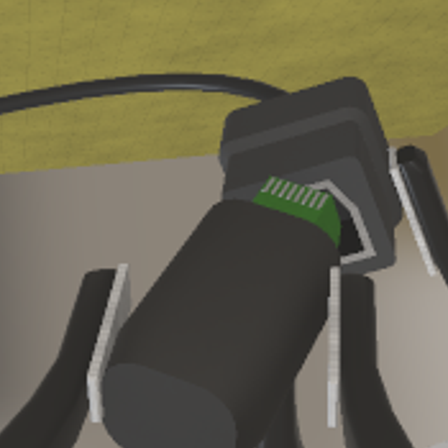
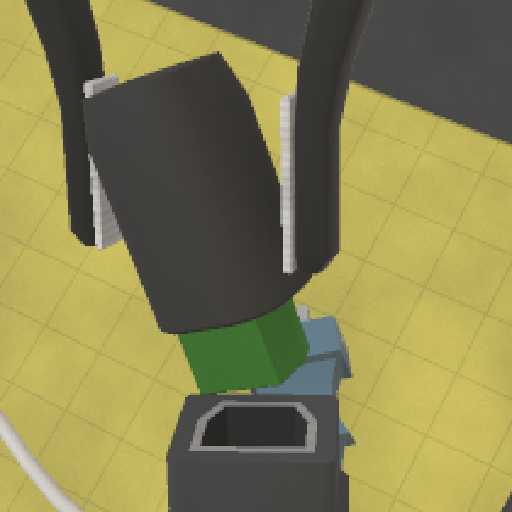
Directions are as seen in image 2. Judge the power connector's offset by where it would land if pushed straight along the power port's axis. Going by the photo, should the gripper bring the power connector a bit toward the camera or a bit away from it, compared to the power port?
A bit toward the camera, 5.6 mm.
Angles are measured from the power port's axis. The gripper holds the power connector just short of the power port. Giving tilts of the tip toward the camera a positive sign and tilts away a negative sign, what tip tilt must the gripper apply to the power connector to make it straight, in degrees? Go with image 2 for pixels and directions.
-5°
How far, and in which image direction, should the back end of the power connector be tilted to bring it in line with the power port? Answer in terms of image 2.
18° to the right
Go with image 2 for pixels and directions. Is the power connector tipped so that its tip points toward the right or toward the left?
Its tip points toward the right.
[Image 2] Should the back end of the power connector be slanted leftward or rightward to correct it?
It should be slanted rightward.
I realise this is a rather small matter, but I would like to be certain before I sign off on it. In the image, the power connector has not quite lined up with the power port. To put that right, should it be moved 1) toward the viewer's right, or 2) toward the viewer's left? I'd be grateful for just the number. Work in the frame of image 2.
2
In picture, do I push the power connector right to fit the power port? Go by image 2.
No
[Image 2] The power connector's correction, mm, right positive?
-0.9 mm
